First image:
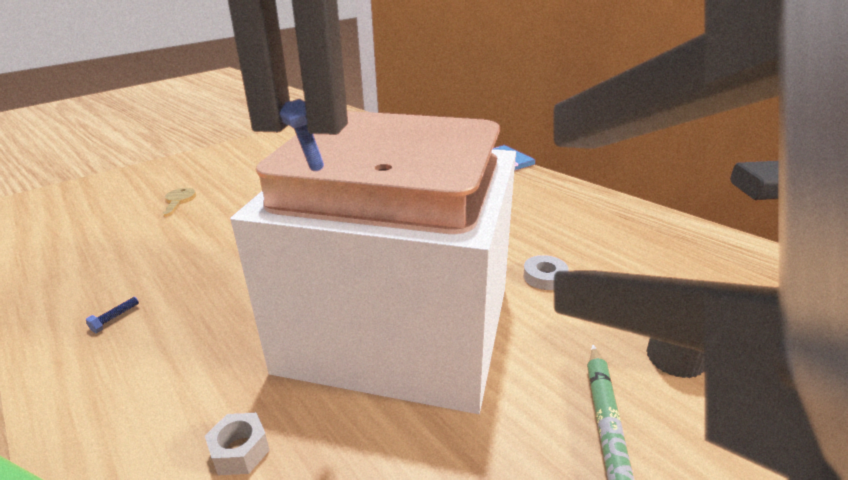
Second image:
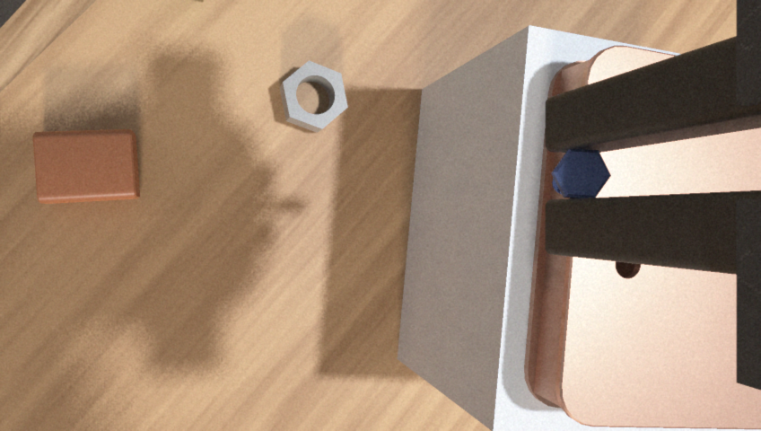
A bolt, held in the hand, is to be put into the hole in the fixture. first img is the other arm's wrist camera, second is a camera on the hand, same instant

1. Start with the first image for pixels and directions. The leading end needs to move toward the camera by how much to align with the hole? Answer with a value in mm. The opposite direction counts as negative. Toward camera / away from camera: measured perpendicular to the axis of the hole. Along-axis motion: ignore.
-13.9
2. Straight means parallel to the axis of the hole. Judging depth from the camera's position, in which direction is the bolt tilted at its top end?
Toward the camera's position
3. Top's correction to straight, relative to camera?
23° away from the camera.
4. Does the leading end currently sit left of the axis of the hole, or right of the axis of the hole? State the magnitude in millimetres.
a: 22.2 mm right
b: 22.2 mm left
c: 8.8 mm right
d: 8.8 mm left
b
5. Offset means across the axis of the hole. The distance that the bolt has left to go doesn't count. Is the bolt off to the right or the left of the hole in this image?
The left
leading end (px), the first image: (316, 166)
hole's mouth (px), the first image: (383, 167)
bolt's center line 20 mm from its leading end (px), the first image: (298, 119)
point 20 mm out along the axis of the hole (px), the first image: (379, 112)
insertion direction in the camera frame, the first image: [0.02, 0.85, 0.52]
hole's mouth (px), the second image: (628, 263)
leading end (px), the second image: (565, 182)
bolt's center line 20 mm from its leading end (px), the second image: (578, 175)
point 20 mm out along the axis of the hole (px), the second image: (694, 271)
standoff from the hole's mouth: 8.3 mm
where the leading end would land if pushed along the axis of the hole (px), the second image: (544, 184)
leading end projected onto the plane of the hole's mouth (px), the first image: (320, 189)
